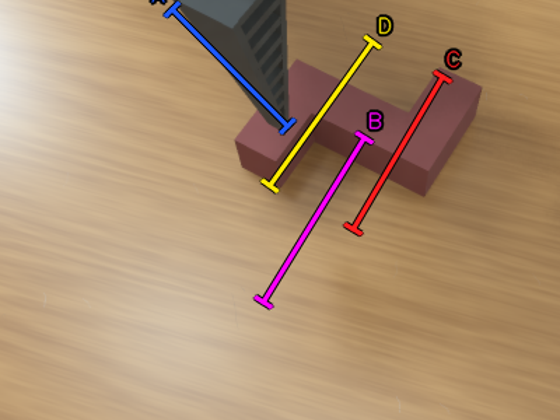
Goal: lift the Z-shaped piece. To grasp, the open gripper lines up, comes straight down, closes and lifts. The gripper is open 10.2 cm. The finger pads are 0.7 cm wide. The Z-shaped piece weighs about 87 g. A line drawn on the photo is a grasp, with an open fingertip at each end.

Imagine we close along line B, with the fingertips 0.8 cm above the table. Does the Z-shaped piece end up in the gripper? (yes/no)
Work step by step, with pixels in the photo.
Open fingertips: [263, 302] and [364, 137]
Way in: a finger hits the Z-shaped piece at [371, 120].
Answer: no
